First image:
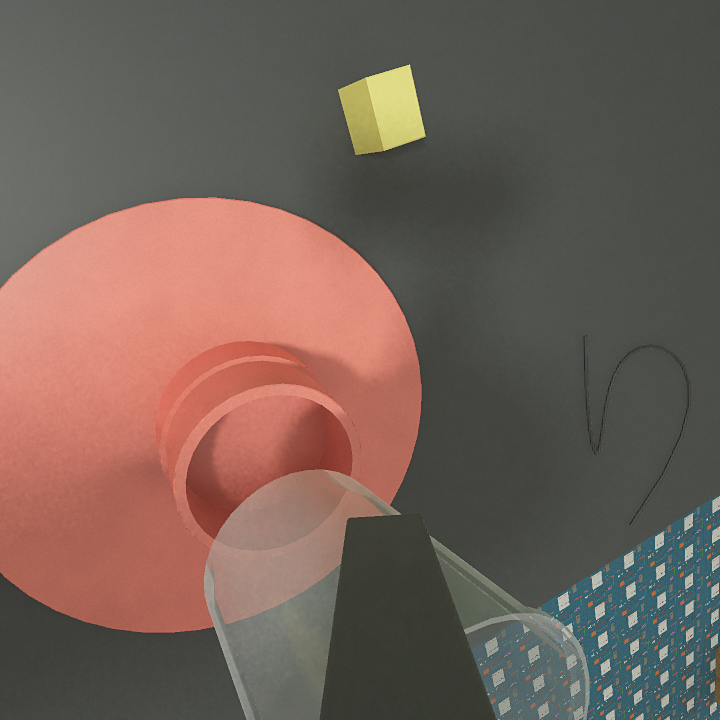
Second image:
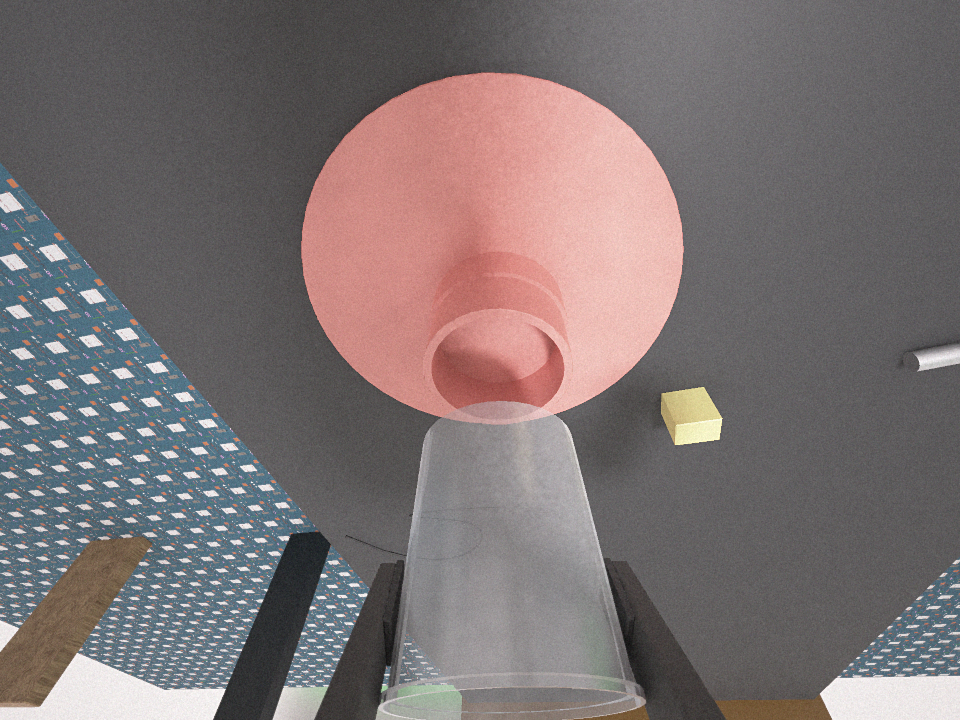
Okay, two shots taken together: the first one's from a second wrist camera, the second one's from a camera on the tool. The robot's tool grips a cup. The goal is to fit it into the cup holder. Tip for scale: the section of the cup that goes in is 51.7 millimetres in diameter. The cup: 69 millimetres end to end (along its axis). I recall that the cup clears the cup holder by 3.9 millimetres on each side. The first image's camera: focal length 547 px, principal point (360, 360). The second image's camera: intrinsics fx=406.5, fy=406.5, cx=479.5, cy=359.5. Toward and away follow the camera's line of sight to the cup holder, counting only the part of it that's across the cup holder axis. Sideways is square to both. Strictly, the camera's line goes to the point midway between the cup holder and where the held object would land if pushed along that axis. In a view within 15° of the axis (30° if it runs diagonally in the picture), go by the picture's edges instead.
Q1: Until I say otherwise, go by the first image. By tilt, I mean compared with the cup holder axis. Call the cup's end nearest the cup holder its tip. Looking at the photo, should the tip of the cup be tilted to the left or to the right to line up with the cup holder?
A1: To the right.

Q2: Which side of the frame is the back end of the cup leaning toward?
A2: Right
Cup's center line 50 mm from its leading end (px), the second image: (506, 612)

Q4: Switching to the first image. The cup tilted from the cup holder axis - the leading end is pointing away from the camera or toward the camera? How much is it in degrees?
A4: Away, 0.9 degrees
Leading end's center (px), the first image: (300, 559)
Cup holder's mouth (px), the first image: (274, 475)
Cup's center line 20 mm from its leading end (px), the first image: (332, 603)
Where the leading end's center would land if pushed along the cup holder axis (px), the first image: (258, 478)
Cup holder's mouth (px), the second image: (497, 373)
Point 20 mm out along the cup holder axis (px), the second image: (497, 405)
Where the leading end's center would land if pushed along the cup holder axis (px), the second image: (498, 364)
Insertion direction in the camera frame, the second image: [0.04, -0.62, 0.78]
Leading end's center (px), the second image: (497, 449)
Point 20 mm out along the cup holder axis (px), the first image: (290, 504)
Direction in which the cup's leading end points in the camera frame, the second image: [-0.01, -0.69, 0.72]

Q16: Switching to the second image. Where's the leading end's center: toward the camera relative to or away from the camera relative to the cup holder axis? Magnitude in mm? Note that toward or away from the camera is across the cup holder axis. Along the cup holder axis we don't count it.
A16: Toward, 5.4 mm

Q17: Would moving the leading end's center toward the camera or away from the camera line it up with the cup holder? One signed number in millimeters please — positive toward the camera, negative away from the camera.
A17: -5.4
